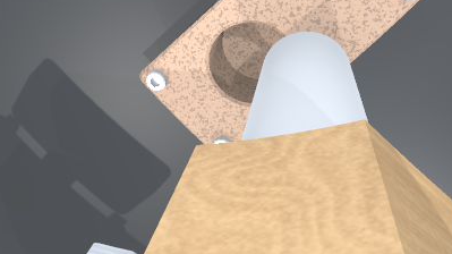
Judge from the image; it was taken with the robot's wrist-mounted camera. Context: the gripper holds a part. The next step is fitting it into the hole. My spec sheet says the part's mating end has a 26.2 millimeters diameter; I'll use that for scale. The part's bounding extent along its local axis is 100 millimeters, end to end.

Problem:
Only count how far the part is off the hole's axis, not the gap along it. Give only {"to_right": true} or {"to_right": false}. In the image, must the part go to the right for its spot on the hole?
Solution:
{"to_right": false}
